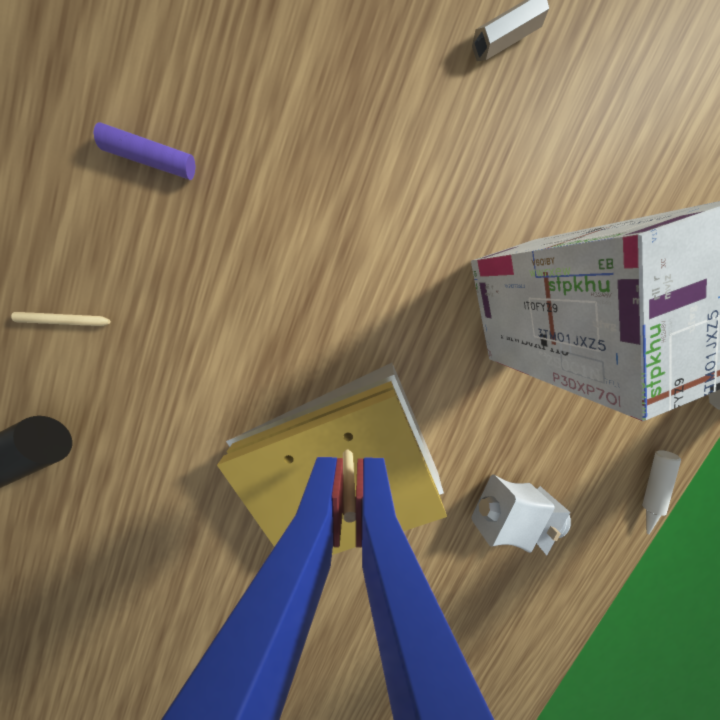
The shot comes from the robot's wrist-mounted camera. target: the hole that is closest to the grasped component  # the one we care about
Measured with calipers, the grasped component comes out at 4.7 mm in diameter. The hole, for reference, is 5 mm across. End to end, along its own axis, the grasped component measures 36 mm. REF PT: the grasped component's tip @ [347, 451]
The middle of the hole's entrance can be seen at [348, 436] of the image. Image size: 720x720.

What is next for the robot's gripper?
Swing the grasped component's rear end 4° left, pivoting on its leading end. Then slide it straight in.
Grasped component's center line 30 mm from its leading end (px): [349, 502]
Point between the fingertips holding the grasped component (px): [350, 481]
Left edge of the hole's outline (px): [343, 436]
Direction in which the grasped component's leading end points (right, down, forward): [-0.08, -0.31, 0.95]
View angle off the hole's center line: 33°
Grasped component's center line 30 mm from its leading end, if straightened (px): [343, 502]
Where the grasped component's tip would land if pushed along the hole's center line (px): [348, 437]
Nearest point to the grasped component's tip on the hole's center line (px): [347, 451]
